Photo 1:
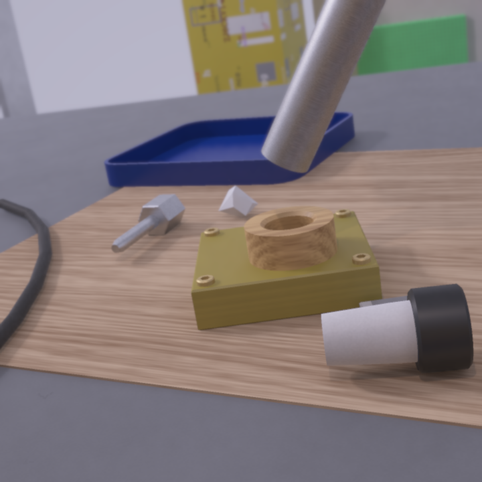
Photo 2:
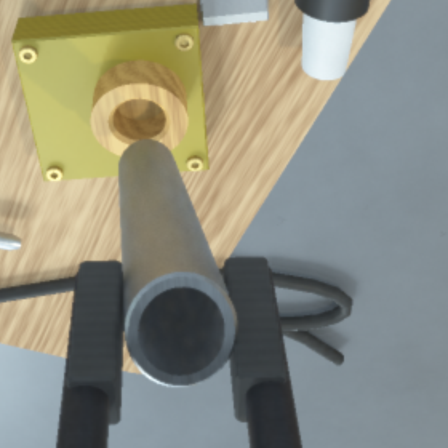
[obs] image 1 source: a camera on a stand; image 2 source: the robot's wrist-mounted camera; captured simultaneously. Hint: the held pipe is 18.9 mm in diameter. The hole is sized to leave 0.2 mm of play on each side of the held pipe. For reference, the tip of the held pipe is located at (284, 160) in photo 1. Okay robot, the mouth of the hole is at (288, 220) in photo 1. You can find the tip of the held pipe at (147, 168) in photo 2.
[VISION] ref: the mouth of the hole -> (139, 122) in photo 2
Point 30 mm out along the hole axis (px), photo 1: (278, 145)
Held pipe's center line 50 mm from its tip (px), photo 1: (341, 33)
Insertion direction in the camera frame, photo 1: [0.15, 0.93, 0.33]
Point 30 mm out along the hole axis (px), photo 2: (137, 184)
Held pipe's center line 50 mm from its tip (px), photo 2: (156, 214)
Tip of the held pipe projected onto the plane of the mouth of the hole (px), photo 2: (147, 118)
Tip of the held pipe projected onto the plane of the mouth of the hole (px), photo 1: (293, 222)
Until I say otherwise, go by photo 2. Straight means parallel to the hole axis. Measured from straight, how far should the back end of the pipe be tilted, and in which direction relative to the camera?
30.9°, away from the camera
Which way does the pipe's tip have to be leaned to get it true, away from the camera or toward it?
Toward
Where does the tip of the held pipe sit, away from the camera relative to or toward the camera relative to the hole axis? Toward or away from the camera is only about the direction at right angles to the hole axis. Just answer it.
Toward
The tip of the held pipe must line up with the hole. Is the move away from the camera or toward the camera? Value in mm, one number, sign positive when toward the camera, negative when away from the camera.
-2.0
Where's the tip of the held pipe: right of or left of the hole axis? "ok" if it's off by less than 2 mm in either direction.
Right
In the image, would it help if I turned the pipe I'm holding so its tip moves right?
Yes
